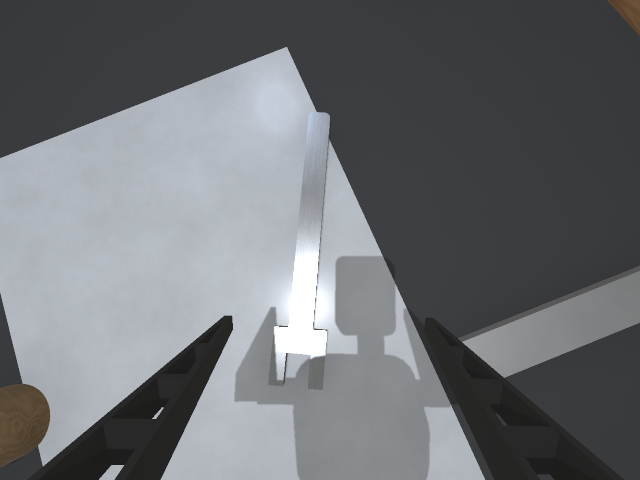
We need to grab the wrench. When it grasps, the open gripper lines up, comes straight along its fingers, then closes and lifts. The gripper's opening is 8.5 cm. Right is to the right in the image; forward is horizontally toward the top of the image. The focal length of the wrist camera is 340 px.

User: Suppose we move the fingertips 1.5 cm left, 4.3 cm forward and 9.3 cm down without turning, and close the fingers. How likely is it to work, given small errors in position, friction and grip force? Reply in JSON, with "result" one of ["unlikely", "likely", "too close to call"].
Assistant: {"result": "too close to call"}
